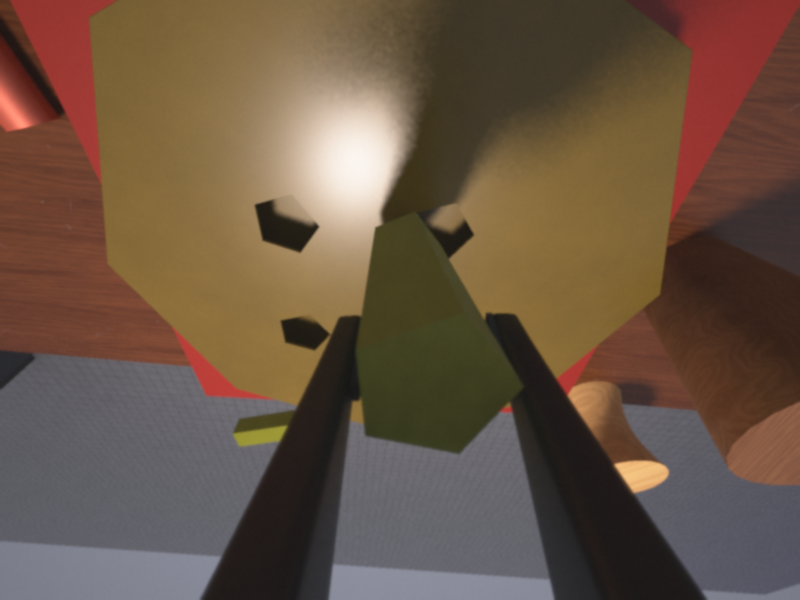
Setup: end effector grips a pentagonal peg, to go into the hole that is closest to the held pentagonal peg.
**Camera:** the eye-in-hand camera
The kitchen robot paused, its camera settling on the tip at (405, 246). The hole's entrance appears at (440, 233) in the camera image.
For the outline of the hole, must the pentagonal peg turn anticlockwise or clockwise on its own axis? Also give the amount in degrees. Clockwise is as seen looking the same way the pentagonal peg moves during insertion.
clockwise, 5°
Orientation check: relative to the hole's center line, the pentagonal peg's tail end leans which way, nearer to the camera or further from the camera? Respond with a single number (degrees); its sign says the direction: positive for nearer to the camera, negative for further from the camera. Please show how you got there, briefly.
If it were straight, the pentagonal peg would be seen about 30° from end-on
It's seen about 15° from end-on
Its tail end leans 30 - 15 = 15° nearer to the camera, so its tip points further from the camera
=> 15
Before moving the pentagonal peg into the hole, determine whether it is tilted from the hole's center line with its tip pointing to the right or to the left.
left
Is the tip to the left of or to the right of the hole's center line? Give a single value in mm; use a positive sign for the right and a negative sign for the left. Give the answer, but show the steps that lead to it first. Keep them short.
Tip at (405, 246), hole at (440, 233)
Gap along the axis ≈ 11.4 mm
Pushed straight in, it lands at (405, 234)
Its miss has a component of 35.4 px to the left
Scale that way ≈ 2.08 px/mm
Offset = 35.4 / 2.08 = 17.0 mm
=> -17.0
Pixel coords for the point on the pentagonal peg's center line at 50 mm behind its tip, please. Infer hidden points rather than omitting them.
(412, 285)
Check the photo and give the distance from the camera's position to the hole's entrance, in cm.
17.0 cm
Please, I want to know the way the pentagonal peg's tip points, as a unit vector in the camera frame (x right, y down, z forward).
[-0.02, -0.38, 0.92]
